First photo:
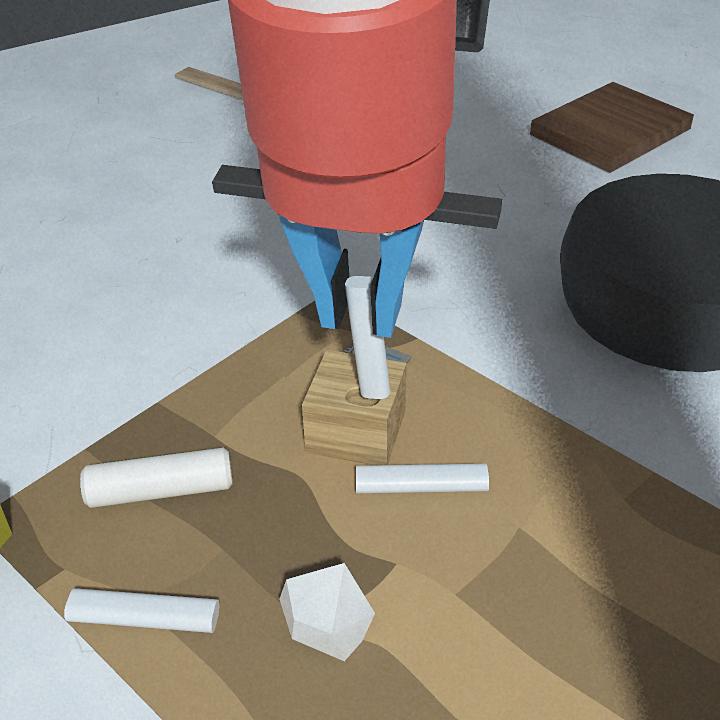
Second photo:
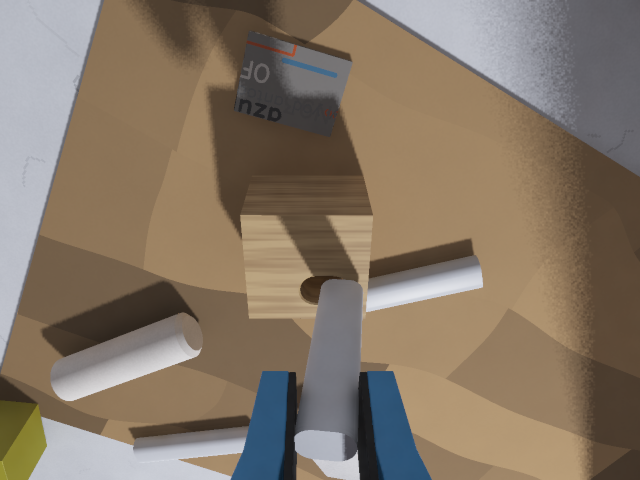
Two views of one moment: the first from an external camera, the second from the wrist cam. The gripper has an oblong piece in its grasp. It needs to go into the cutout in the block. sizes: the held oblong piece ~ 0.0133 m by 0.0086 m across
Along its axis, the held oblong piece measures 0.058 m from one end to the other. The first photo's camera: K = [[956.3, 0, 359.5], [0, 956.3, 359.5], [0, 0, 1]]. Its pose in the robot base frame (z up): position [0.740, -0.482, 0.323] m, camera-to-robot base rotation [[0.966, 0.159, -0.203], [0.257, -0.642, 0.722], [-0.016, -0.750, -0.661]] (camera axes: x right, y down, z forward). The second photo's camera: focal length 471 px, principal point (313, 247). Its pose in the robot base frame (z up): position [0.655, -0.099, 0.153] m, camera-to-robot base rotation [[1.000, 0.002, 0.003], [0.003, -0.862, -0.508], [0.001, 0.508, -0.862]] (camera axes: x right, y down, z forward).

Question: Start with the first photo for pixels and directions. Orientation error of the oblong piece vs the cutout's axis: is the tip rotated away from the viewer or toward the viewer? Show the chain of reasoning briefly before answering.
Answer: Tip at (375, 392)
50 mm back along its center line: (362, 298)
If it were straight, that would be at (374, 302)
The difference has a component of 5.6 px away from the viewer
At about 1.51 px/mm, that's 5.6 / 1.51 = 3.7 mm
Its tail end leans asin(3.7 / 50) = 4° that way, so its tip points toward the viewer
Answer: toward
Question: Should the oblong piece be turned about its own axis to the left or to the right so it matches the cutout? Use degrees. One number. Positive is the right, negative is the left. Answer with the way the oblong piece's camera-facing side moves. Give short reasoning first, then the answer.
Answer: Across its tip, its midline runs from (361, 391) to (389, 393)
Matched to the cutout, that would run from (361, 391) to (389, 393)
So it's rolled about 0°
Answer: 0
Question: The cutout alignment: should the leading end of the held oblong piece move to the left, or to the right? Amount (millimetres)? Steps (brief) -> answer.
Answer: Tip at (375, 392), cutout at (362, 396)
Gap along the axis ≈ 2.5 mm
Pushed straight in, it lands at (375, 396)
Its miss has a component of 13.0 px to the right
Scale that way ≈ 2.26 px/mm
Offset = 13.0 / 2.26 = 5.8 mm
Answer: left, 5.8 mm
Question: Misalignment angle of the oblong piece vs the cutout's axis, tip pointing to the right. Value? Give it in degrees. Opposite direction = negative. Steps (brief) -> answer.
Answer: Tip at (375, 392)
50 mm back along its center line: (362, 298)
If it were straight, that would be at (374, 302)
The difference has a component of 12.1 px to the left
At about 2.45 px/mm, that's 12.1 / 2.45 = 4.9 mm
Its tail end leans asin(4.9 / 50) = 6° that way, so its tip points to the right
Answer: 6
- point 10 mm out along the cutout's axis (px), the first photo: (362, 380)
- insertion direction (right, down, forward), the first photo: [0.02, 0.75, 0.66]
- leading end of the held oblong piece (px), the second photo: (341, 291)
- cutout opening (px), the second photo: (323, 290)
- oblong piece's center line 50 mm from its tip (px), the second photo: (328, 416)
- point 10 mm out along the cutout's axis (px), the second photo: (324, 310)
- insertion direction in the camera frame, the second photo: [0.00, -0.51, 0.86]
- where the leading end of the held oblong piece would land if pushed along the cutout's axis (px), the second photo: (341, 286)
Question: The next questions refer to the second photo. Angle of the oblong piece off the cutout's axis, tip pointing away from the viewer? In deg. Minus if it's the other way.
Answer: 3
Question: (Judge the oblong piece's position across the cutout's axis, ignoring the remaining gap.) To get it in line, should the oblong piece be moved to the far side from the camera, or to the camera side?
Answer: To the far side from the camera, 1.1 mm.
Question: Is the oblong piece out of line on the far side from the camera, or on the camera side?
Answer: On the camera side, 1.1 mm.
